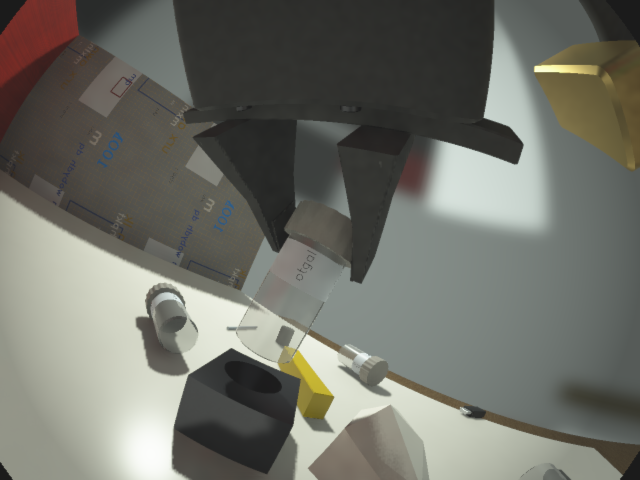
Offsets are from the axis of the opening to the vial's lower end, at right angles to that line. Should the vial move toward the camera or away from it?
away
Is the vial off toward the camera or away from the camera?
toward the camera
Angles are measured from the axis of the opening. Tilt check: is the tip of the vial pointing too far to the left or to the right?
left
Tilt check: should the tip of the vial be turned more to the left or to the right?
right
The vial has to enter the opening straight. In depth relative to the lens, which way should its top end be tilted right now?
Away from the lens
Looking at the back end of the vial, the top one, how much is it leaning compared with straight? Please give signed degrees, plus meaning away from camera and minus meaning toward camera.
-2°
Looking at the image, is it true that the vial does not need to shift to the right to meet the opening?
No
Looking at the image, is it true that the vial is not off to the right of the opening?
Yes
